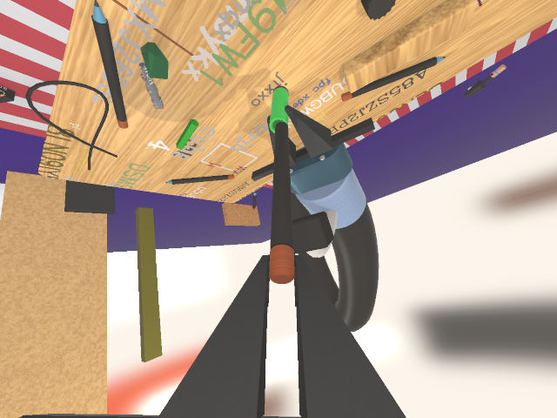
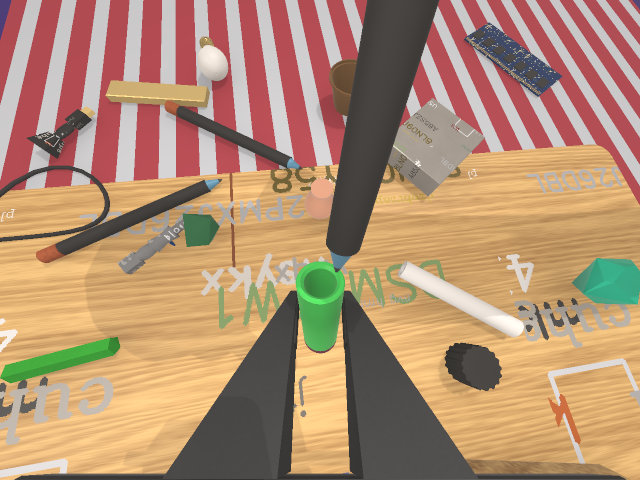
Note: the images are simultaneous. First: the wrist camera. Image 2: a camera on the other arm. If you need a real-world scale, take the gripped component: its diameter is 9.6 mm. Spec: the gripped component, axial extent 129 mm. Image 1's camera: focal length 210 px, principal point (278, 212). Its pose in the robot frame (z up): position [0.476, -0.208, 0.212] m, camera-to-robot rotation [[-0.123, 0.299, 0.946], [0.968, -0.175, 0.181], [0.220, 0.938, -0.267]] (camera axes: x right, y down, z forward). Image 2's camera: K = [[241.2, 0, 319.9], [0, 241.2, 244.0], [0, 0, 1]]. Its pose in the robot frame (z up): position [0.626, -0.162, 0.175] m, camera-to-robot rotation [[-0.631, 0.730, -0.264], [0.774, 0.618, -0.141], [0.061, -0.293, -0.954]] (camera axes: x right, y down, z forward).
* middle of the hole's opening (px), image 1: (278, 126)
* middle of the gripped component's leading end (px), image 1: (281, 120)
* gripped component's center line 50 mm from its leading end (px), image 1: (281, 157)
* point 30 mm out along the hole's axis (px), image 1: (276, 151)
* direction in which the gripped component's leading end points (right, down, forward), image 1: [0.01, -0.75, 0.67]
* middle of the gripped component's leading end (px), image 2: (336, 271)
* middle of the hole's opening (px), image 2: (320, 280)
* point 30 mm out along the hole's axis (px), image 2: (320, 204)
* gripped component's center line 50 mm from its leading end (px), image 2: (383, 76)
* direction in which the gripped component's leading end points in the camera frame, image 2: [-0.11, 0.71, 0.69]
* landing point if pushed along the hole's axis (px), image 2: (336, 271)
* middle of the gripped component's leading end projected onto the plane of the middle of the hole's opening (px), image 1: (281, 120)

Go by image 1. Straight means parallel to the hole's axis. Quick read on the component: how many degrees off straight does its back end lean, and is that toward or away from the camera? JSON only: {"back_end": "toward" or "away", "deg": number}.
{"back_end": "toward", "deg": 8.9}

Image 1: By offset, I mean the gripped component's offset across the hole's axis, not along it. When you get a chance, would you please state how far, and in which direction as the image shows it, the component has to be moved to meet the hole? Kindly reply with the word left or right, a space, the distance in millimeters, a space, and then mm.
left 2.2 mm

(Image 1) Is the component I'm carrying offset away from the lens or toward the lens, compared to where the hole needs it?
It's offset toward the lens.

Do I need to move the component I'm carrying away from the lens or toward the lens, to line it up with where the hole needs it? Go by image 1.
I need to move it away from the lens.

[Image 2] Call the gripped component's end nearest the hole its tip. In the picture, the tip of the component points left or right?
left

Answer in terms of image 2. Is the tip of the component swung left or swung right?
It's swung left.
